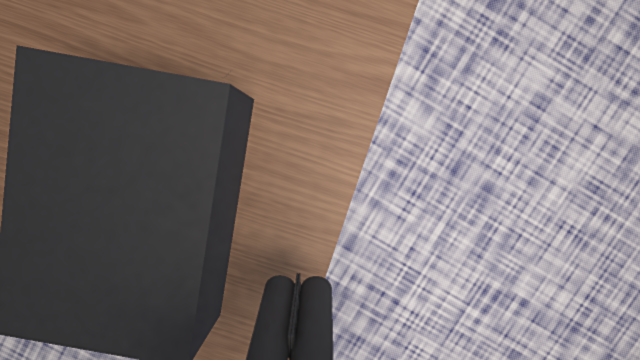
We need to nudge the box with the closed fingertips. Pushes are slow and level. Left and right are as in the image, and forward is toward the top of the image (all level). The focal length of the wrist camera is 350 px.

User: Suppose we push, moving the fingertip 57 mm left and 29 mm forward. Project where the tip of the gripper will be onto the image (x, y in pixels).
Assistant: (158, 218)

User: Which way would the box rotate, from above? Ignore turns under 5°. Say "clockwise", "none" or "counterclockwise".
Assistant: none

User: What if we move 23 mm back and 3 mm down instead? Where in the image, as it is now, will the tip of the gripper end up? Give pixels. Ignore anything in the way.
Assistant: (299, 336)

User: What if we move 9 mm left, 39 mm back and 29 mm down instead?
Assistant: (286, 339)

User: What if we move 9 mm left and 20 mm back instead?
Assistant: (277, 333)

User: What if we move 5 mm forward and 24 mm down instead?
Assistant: (302, 258)

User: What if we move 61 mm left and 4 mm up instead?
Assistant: (148, 291)

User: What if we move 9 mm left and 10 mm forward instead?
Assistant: (277, 265)

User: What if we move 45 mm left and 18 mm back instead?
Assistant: (191, 329)
